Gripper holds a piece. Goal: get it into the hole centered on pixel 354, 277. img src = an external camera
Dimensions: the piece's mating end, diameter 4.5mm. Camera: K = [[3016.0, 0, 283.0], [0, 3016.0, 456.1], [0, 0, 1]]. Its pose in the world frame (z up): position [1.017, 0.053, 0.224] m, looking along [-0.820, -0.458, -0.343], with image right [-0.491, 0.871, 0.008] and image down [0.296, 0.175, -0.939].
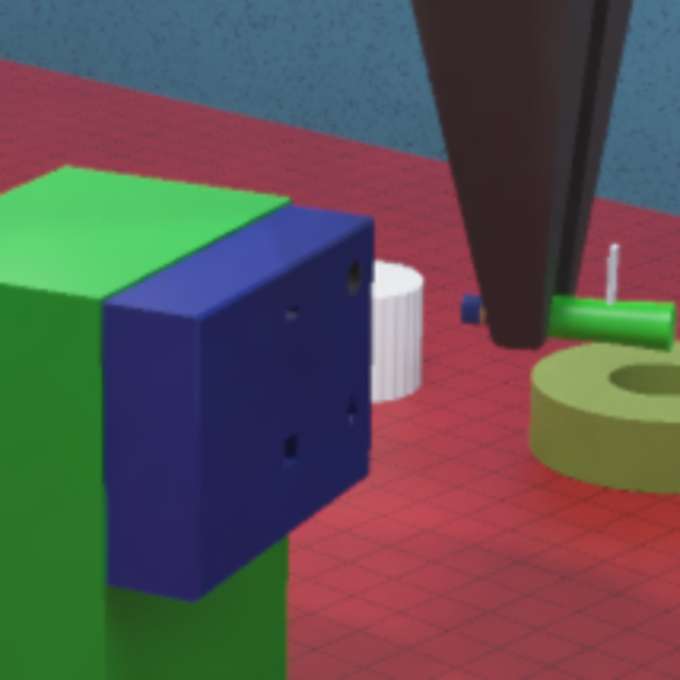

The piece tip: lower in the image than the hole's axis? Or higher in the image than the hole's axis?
Lower
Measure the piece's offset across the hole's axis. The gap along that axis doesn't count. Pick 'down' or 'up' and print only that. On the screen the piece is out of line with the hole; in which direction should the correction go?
up
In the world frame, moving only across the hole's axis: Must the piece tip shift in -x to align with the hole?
Yes
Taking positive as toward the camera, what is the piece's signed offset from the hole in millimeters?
+19.8 mm
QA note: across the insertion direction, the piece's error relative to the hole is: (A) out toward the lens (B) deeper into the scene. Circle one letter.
A
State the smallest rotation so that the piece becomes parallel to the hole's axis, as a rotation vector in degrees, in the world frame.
[0, 0, -10]
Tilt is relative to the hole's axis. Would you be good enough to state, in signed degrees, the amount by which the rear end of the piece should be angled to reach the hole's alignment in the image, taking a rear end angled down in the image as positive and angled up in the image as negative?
+3.3°
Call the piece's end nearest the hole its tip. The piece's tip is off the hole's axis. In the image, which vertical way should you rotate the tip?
Up
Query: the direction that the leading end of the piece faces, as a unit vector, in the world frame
[0.23, -0.97, 0.00]
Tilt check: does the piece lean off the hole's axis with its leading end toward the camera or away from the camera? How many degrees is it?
9.9 degrees toward
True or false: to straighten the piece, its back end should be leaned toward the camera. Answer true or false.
true
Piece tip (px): [463, 308]
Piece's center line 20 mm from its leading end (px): [595, 321]
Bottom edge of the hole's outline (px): [351, 293]
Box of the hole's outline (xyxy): [347, 261, 361, 292]
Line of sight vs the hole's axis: 66.1 degrees
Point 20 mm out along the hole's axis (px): [470, 294]
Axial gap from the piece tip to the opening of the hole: 27.2 mm
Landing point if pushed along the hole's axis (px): [300, 284]
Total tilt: 10.4 degrees
